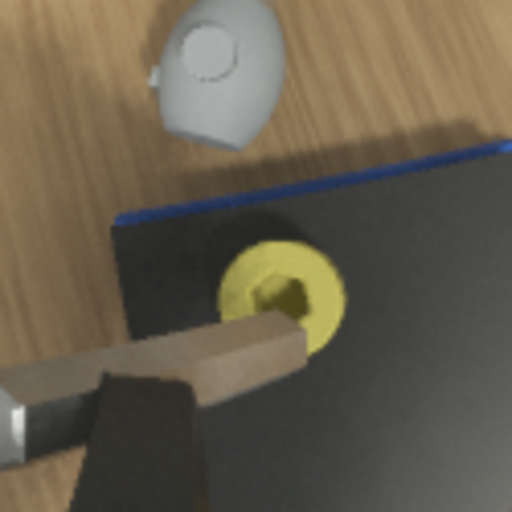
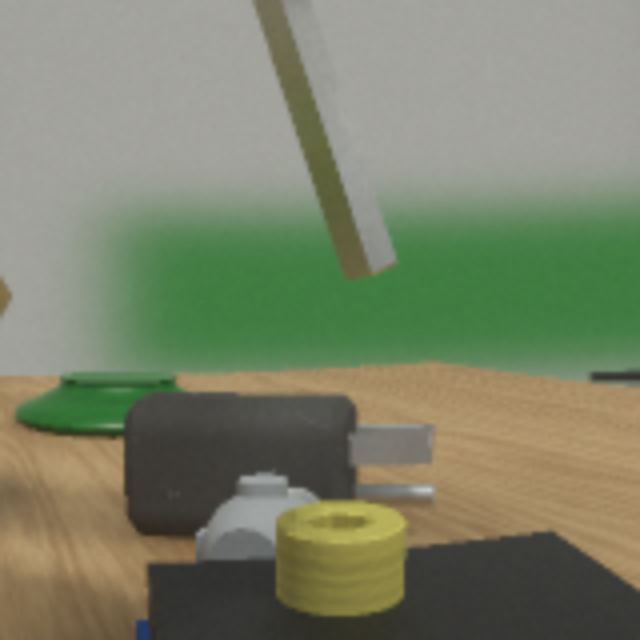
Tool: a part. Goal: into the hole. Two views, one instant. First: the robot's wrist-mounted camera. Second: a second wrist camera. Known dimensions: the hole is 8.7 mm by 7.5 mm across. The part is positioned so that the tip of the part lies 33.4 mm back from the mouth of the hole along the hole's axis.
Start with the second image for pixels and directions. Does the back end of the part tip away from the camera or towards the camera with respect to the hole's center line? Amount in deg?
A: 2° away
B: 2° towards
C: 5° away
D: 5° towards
D
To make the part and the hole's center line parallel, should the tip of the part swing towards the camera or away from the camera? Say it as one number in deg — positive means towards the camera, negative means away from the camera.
5
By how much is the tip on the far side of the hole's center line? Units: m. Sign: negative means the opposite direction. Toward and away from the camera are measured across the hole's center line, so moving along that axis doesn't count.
-0.0027
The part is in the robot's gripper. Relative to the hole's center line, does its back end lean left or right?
Left
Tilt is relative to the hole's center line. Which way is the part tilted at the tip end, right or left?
Right
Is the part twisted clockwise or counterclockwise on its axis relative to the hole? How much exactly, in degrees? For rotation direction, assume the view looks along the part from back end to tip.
12° clockwise
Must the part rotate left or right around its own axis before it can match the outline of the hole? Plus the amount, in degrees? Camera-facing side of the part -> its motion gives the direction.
12° right
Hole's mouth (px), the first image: [279, 301]
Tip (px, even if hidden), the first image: [278, 344]
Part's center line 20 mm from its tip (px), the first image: [184, 373]
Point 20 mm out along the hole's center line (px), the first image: [260, 309]
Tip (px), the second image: [371, 271]
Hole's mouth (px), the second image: [340, 519]
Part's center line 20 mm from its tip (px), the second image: [320, 119]
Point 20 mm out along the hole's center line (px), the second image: [340, 372]
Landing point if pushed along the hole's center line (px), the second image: [369, 525]
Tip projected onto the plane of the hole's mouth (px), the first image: [306, 322]
